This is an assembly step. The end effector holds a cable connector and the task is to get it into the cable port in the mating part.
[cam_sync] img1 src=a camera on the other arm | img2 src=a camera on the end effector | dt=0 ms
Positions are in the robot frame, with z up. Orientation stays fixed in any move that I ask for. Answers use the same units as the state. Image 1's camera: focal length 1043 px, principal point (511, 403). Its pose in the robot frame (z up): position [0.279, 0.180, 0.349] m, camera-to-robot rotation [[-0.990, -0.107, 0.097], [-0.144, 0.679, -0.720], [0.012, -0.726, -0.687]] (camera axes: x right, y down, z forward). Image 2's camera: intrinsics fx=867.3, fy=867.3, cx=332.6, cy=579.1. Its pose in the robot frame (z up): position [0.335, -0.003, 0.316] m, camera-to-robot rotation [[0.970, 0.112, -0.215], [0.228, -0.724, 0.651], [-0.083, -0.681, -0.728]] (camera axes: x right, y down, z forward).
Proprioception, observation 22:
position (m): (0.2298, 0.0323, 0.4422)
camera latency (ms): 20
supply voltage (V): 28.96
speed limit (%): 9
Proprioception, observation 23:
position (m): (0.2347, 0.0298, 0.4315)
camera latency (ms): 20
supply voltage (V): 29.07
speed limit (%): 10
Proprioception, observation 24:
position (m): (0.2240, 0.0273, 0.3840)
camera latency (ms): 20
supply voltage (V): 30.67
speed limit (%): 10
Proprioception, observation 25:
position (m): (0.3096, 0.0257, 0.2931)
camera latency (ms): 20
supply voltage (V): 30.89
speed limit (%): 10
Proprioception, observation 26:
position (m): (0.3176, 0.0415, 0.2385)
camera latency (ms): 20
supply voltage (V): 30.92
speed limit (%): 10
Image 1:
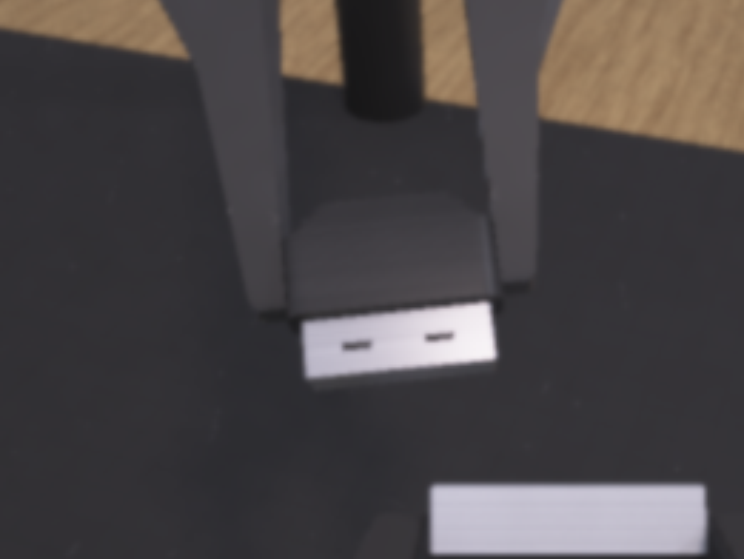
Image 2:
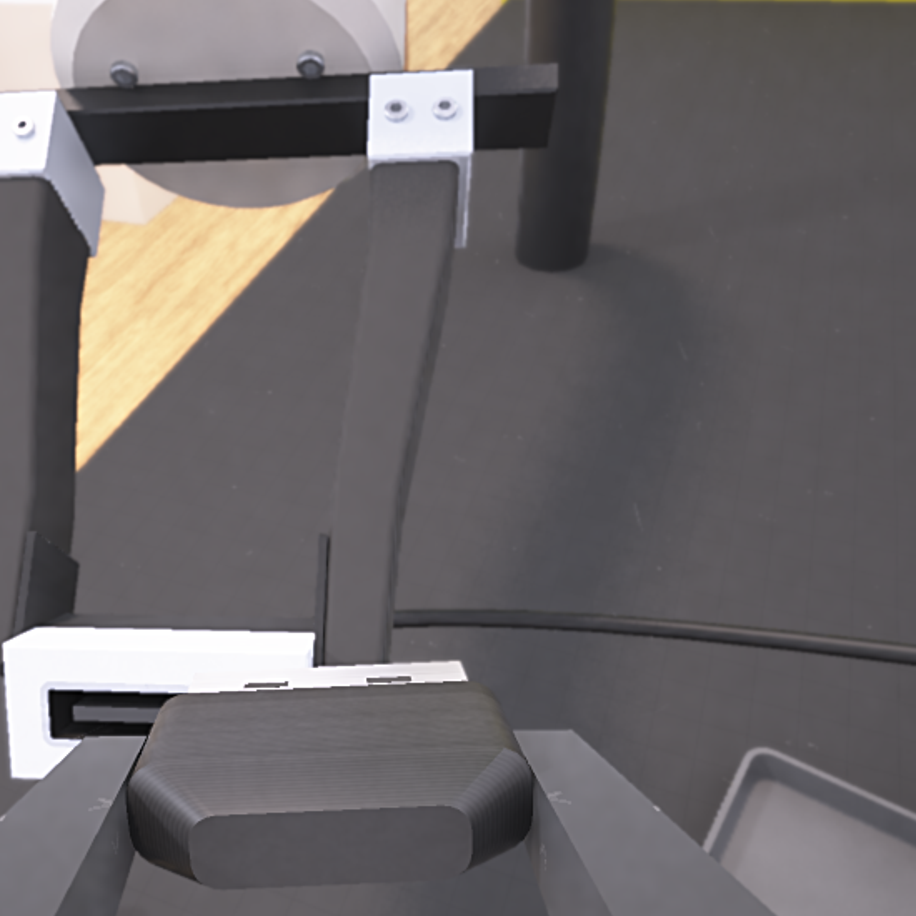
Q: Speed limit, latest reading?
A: 10%
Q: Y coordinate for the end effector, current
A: 0.0415 m
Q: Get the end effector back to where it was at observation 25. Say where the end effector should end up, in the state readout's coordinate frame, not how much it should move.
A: (0.3096, 0.0257, 0.2931)
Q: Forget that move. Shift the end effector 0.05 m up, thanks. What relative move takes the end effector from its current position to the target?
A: (0.0000, 0.0000, 0.0500)
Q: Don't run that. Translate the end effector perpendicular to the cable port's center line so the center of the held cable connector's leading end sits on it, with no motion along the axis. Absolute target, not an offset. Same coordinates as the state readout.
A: (0.2912, 0.0315, 0.2309)
